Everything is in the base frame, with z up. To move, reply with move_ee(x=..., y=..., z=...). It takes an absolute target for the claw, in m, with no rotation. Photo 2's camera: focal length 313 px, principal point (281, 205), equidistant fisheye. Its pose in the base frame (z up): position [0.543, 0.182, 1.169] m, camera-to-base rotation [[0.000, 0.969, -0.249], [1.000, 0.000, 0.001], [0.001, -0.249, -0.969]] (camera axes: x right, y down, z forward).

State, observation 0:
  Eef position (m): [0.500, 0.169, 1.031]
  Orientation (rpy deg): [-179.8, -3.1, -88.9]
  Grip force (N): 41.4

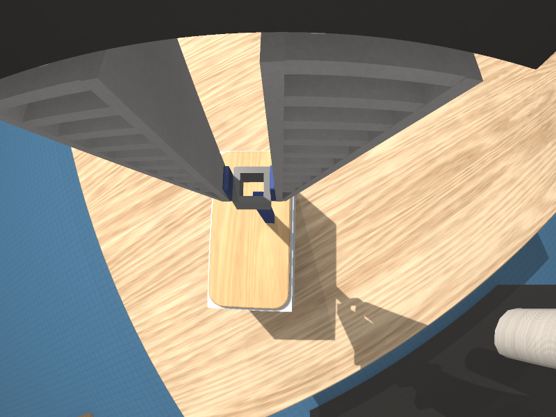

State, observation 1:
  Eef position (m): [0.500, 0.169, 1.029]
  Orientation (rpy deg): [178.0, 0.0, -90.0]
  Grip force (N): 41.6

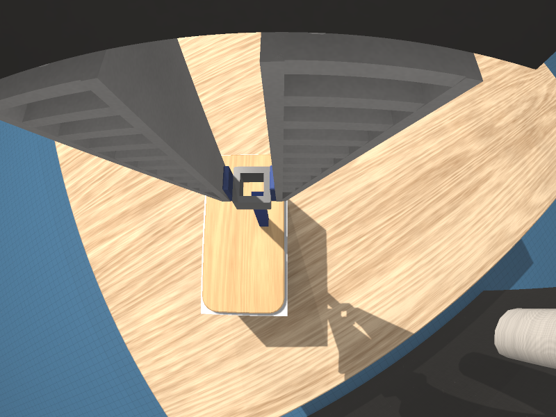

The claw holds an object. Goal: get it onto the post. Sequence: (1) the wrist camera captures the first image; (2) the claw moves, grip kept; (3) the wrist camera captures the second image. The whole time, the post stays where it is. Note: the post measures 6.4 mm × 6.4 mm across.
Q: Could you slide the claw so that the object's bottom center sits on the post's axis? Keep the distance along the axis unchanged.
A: move_ee(x=0.500, y=0.170, z=1.029)
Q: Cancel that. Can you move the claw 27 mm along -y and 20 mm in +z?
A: move_ee(x=0.500, y=0.142, z=1.049)
